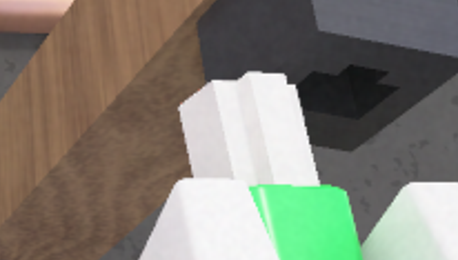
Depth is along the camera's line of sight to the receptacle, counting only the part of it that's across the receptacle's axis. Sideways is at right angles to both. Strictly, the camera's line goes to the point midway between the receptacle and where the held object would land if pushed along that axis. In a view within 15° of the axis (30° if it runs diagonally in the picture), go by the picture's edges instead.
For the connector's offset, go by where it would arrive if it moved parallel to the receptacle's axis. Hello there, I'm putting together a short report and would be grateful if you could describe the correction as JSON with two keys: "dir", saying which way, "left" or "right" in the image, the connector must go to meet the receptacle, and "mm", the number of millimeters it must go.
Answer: {"dir": "right", "mm": 10.7}
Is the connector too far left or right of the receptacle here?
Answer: left
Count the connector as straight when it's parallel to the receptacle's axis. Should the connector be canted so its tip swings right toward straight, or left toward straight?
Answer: Right
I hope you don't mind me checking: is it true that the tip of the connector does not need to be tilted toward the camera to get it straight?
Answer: Yes
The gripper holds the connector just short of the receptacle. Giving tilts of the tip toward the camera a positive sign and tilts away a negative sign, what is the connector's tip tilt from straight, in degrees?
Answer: +11.3°
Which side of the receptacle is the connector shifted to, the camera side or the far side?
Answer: The camera side, 8.9 mm.
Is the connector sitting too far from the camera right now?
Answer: No
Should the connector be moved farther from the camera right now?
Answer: Yes
